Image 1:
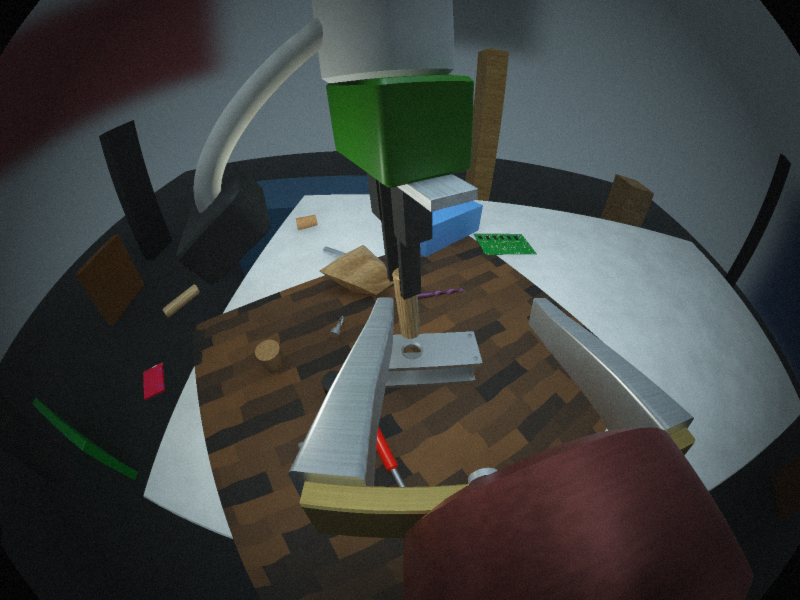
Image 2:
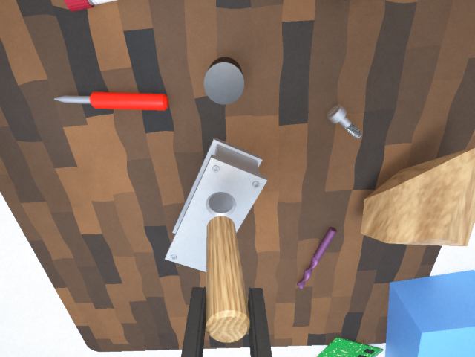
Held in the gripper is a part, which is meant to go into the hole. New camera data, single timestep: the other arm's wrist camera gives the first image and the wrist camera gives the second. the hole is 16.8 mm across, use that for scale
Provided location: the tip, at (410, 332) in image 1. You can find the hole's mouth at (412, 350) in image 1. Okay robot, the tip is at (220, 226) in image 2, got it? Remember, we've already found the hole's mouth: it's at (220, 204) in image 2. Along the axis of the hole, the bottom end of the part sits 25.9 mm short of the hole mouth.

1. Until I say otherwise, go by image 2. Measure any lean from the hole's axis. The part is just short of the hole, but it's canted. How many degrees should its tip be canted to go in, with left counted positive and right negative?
-4.0°
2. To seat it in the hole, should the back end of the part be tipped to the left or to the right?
left
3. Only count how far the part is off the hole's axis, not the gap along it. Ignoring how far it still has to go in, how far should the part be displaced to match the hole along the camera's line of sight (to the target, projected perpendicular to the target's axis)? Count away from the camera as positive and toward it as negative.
+3 mm
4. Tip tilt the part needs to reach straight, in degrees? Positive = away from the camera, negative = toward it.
-5.3°
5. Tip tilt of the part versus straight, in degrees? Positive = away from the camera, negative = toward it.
+5.3°
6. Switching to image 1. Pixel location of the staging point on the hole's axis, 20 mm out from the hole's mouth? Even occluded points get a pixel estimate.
(413, 336)
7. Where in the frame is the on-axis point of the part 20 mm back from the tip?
(408, 316)
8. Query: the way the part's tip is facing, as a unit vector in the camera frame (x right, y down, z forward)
[0.10, 0.74, 0.66]
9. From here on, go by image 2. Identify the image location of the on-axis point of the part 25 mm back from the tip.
(222, 255)
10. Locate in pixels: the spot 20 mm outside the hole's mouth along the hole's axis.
(219, 223)
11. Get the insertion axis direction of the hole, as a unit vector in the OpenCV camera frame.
[0.01, -0.48, 0.88]
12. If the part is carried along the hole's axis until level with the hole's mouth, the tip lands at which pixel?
(222, 201)
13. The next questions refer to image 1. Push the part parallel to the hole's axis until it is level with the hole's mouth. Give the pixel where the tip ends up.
(409, 350)
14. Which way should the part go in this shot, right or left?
It should go right.
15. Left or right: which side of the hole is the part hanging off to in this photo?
left
